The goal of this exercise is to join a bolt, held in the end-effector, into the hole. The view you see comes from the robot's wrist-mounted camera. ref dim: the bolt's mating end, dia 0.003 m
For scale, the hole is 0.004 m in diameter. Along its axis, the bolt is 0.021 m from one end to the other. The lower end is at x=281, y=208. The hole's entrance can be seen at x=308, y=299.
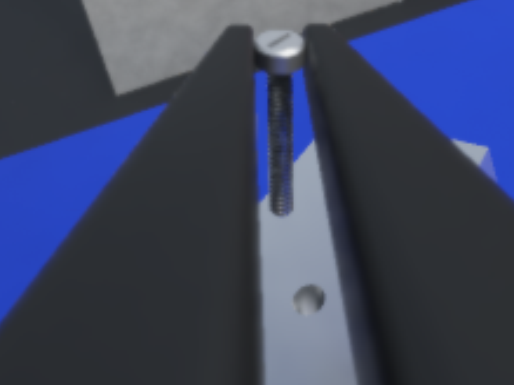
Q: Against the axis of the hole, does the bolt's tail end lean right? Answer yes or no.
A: yes
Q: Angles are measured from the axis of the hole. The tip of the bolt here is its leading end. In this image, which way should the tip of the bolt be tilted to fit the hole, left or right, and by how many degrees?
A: Right, 15 degrees
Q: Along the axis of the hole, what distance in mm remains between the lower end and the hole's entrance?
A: 12 mm
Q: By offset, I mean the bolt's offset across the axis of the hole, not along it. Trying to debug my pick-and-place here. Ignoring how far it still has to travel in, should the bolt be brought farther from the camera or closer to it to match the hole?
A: Closer
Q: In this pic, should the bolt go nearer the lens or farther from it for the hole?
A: Nearer
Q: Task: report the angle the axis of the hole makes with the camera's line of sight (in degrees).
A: 45
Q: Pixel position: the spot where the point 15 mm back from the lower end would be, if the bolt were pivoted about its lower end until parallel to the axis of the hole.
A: x=244, y=94
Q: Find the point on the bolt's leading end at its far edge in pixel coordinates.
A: x=278, y=199
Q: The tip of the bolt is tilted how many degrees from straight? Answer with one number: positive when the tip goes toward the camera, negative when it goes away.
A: -3°
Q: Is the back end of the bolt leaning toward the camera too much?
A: Yes
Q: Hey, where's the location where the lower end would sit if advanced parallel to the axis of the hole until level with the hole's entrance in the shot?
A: x=308, y=293
